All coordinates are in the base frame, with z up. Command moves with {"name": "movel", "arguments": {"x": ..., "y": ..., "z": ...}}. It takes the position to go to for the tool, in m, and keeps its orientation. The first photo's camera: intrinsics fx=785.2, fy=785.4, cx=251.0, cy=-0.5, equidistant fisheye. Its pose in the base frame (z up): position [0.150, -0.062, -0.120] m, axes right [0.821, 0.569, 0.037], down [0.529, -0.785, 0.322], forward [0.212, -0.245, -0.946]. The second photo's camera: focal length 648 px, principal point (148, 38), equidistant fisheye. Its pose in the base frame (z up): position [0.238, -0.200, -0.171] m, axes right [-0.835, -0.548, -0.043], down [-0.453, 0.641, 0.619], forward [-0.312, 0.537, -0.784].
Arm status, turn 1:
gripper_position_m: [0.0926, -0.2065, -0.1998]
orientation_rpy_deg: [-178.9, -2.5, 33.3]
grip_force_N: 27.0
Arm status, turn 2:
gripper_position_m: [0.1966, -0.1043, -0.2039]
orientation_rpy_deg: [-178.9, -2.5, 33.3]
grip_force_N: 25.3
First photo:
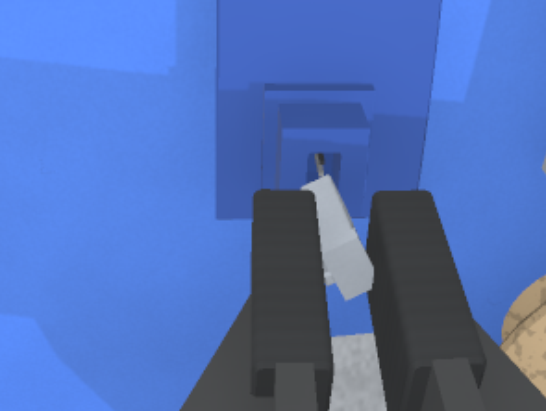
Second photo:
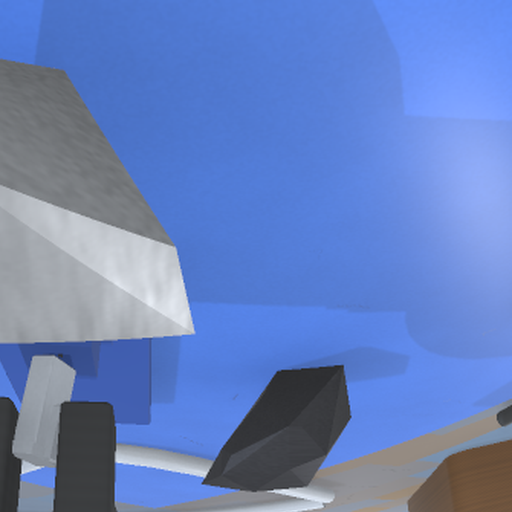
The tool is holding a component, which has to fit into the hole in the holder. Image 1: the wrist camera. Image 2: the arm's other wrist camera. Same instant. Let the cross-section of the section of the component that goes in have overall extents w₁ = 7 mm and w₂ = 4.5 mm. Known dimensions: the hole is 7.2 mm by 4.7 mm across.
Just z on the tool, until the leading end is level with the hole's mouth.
{"name": "movel", "arguments": {"x": 0.1966, "y": -0.1043, "z": -0.2054}}
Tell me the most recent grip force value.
25.3 N
